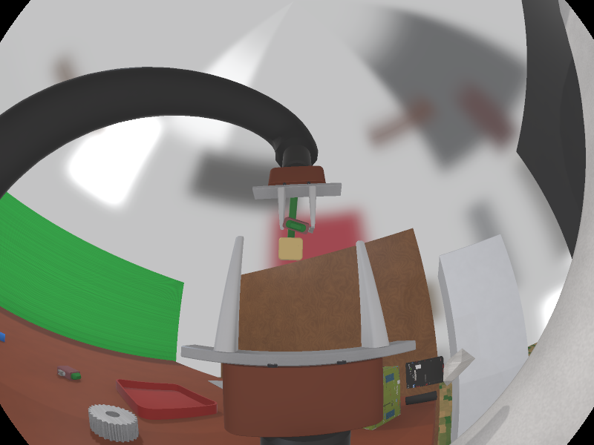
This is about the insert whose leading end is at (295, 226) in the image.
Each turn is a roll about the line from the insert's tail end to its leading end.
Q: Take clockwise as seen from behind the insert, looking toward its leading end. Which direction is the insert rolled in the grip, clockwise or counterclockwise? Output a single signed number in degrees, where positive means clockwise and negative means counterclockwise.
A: -20
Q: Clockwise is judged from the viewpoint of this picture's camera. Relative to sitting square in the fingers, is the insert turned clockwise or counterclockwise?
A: Clockwise
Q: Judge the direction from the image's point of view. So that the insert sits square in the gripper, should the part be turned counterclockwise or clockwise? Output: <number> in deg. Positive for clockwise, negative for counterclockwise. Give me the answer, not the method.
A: -20
